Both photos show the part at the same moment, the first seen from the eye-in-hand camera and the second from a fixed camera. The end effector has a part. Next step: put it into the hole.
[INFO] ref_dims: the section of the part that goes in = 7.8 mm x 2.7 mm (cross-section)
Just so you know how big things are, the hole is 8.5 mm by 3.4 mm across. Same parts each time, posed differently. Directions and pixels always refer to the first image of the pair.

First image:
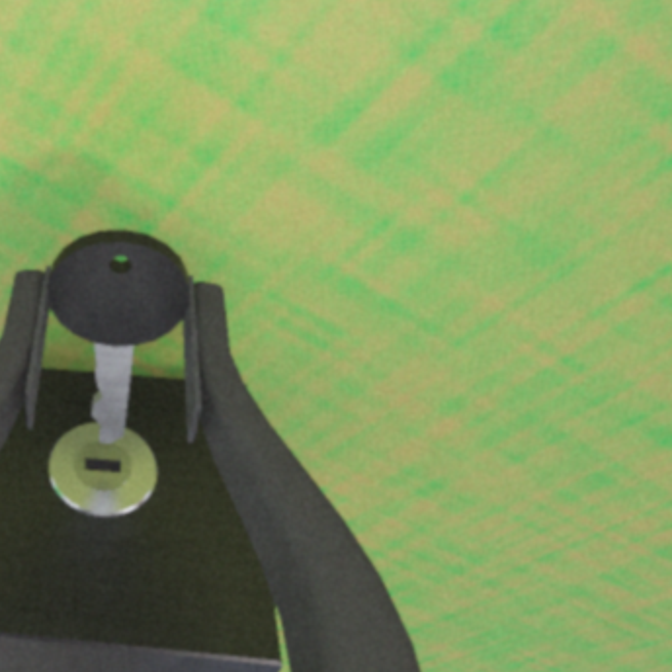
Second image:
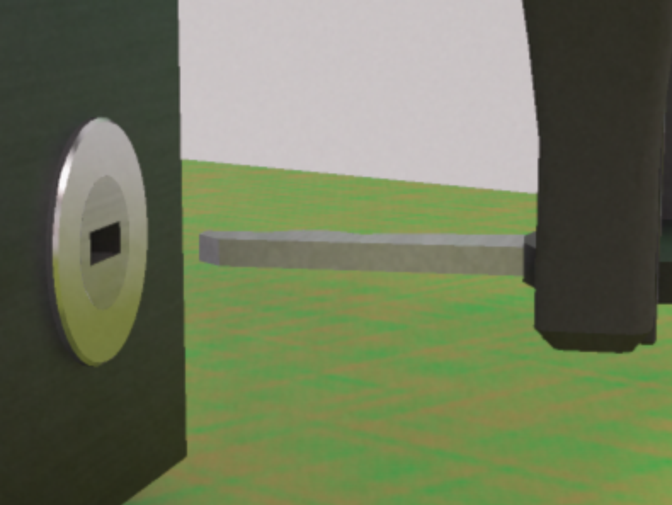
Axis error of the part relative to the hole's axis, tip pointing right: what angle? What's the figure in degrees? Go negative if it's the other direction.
0

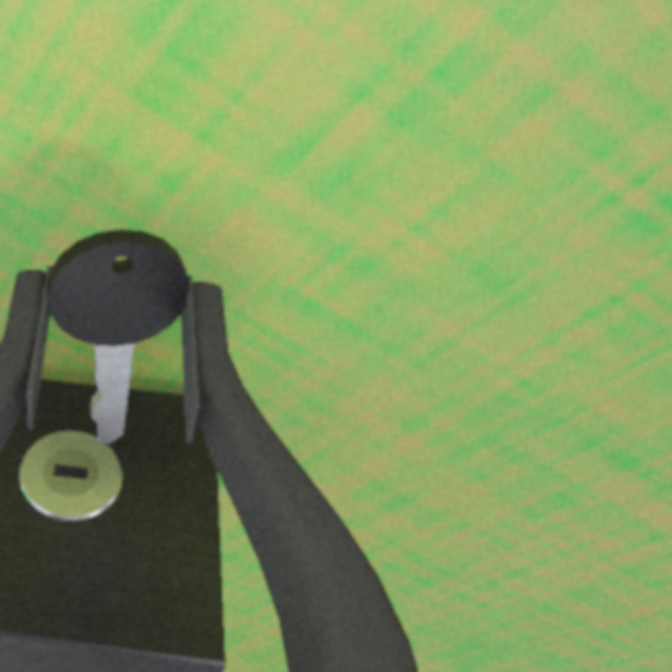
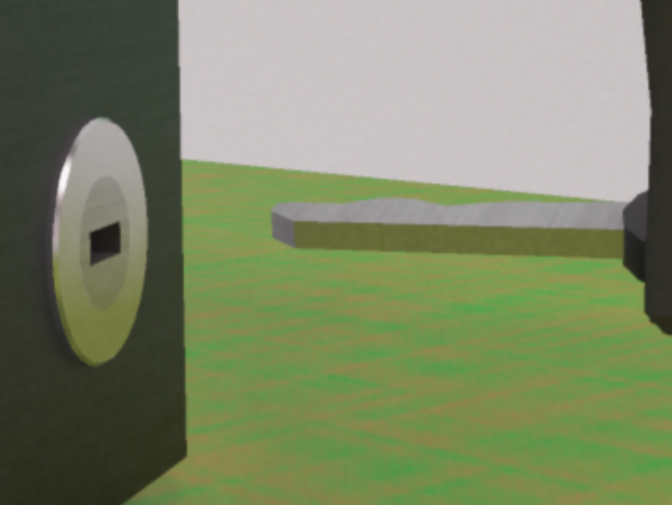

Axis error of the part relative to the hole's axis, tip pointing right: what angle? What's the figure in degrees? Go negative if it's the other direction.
0
